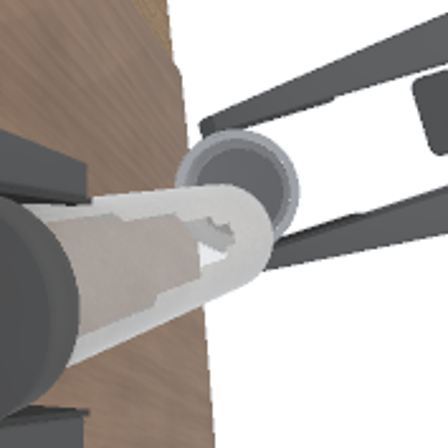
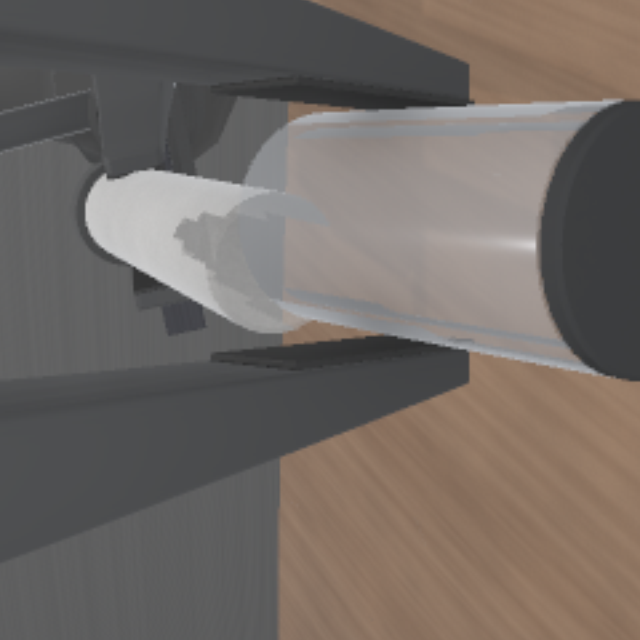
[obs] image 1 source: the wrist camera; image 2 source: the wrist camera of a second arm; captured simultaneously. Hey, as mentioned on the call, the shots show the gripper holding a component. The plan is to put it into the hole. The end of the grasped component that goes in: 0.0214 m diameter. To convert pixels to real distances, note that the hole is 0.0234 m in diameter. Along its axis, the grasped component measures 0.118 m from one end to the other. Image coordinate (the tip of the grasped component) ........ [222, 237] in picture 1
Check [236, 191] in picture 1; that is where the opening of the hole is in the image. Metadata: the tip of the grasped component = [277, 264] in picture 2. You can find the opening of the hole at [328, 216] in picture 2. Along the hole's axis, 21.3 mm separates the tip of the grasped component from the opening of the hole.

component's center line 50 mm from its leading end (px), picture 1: [143, 258]
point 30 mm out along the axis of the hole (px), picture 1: [235, 191]
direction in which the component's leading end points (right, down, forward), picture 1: [0.39, -0.12, 0.91]
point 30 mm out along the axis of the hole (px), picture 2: [218, 208]
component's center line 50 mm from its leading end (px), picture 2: [193, 234]
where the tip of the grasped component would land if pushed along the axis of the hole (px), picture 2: [360, 275]
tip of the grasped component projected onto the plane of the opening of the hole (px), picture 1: [224, 233]

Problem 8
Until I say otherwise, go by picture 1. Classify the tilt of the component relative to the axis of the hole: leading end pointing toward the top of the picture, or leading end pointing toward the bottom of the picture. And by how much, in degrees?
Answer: up, 2 degrees

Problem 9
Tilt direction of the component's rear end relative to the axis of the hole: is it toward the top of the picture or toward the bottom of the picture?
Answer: down

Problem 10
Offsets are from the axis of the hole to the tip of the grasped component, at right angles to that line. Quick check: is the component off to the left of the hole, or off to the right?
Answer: It's off to the left.

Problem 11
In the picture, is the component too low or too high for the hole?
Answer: It's too low in the picture.

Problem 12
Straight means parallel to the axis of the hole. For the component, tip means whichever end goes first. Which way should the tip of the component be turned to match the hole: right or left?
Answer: Left

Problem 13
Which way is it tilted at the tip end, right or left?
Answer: right
